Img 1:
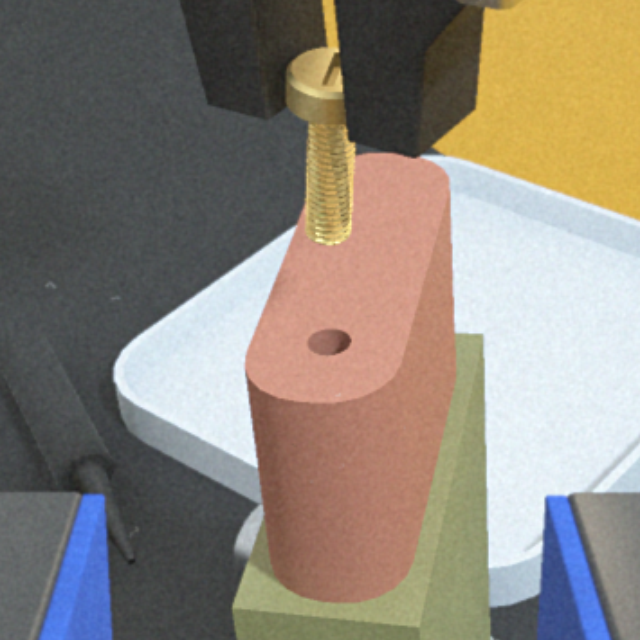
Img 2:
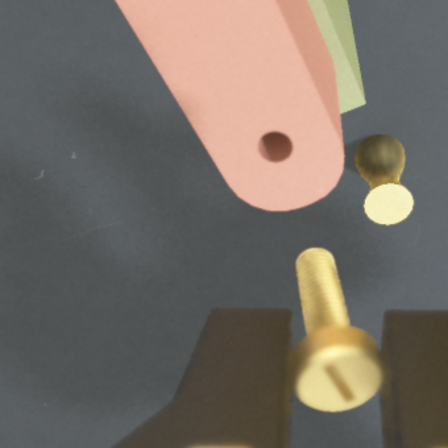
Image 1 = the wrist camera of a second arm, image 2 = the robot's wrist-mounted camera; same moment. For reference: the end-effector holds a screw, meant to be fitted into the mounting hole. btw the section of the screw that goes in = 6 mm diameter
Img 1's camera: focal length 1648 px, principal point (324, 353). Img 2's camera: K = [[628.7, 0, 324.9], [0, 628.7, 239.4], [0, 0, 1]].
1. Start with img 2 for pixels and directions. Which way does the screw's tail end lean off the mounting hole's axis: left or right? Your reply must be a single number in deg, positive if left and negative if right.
-7

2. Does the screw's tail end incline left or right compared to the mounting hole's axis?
Right

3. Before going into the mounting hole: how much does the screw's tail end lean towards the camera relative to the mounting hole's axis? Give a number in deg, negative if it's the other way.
+1

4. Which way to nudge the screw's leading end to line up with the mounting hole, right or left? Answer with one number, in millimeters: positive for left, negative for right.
+7.0

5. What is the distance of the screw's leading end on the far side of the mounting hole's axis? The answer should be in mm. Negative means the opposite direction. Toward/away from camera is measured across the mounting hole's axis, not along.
+6.2

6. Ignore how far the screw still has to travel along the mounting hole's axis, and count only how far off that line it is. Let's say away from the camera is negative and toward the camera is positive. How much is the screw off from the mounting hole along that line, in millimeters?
-6.2 mm
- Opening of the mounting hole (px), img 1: (329, 342)
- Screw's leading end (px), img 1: (328, 232)
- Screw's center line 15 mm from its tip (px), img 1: (331, 133)
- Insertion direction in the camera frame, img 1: [0.08, 0.79, 0.61]
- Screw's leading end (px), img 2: (314, 262)
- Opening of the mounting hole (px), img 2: (275, 147)
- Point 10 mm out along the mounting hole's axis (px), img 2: (273, 176)
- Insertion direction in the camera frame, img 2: [-0.03, -0.60, 0.80]
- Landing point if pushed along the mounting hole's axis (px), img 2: (313, 178)
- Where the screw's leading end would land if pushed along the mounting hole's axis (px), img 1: (341, 381)

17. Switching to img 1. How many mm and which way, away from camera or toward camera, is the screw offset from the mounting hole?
9.3 mm toward the camera.

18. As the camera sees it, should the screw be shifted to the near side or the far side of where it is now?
the far side

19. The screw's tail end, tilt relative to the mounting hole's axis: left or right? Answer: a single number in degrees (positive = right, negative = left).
+6

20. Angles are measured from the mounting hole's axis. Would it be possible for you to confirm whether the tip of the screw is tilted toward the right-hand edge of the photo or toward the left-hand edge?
It is tilted toward the left-hand edge.
